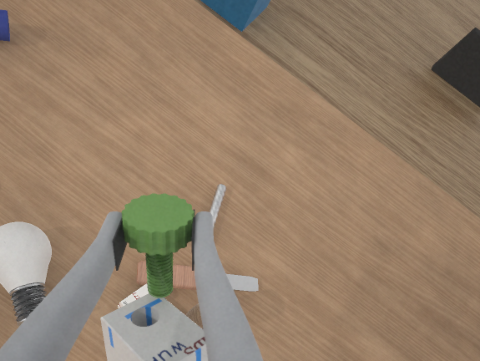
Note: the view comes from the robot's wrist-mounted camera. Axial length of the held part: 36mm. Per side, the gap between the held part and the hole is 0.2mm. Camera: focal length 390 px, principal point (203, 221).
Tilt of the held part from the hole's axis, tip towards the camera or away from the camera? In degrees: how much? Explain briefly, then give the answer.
If it were straight, the held part would be seen about 52° from end-on
It's seen about 46° from end-on
Its tail end leans 52 - 46 = 6° towards the camera, so its tip points away from the camera
=> 6 deg away
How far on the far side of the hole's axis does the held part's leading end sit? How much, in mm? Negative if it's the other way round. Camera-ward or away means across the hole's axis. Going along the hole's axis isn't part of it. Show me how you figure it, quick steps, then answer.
Tip at (160, 289), hole at (145, 316)
Gap along the axis ≈ 1.9 mm
Pushed straight in, it lands at (160, 293)
Its miss has a component of 21.4 px away from the camera
Scale that way ≈ 1.75 px/mm
Offset = 21.4 / 1.75 = 12.2 mm
=> 12.2
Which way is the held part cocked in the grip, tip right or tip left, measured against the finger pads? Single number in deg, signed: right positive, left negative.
-2
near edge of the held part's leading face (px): (161, 298)
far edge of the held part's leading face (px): (159, 280)
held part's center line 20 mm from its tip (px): (159, 248)
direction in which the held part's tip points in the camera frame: [-0.04, 0.82, 0.57]
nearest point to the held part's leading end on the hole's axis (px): (144, 312)
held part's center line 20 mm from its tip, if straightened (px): (157, 244)
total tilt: 7 deg
